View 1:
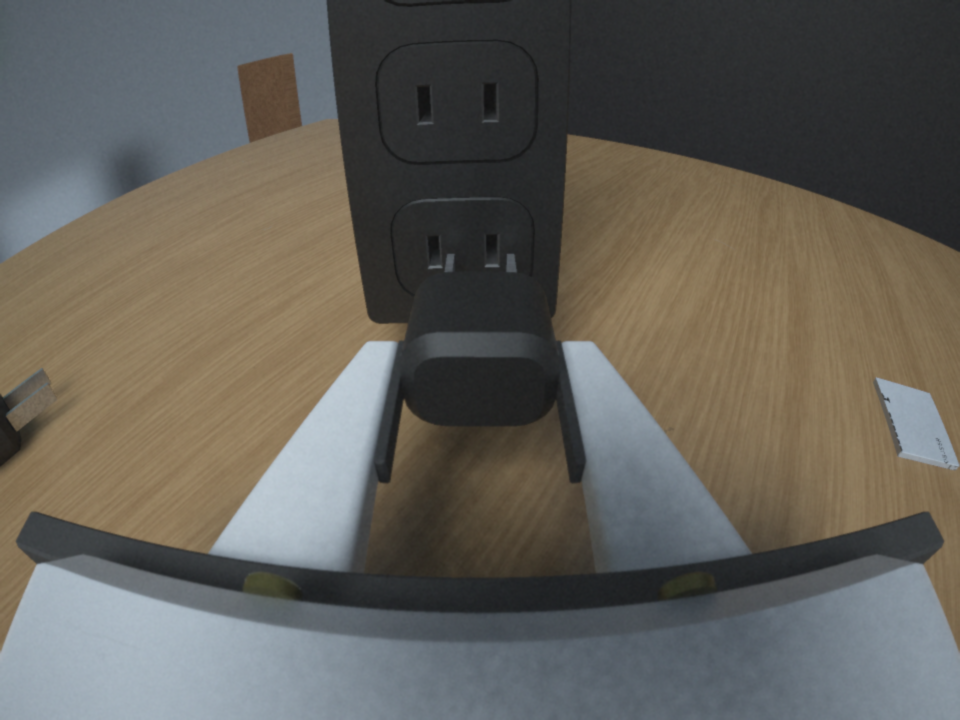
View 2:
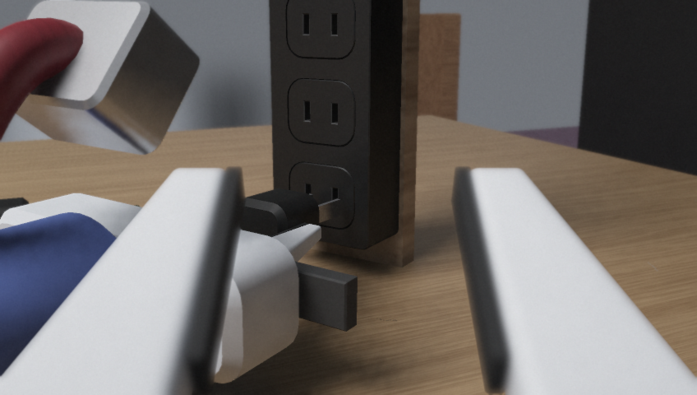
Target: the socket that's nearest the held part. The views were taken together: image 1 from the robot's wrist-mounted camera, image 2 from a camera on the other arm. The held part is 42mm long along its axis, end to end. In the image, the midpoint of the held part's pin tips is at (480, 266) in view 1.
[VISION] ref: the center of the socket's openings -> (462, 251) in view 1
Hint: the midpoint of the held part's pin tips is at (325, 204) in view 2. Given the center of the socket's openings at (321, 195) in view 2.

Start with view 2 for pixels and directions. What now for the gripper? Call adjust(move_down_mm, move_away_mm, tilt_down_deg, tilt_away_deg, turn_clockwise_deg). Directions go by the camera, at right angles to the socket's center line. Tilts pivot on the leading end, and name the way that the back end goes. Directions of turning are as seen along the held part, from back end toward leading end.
adjust(-3.8, 2.5, 1, 0, -1)
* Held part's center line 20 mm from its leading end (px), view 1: (480, 314)
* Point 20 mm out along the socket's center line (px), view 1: (459, 297)
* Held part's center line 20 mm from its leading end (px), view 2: (294, 214)
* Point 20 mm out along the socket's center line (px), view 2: (290, 206)
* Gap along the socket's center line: 2.7 mm
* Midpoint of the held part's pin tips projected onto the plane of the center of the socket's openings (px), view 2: (329, 202)
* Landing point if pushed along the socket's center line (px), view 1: (480, 260)
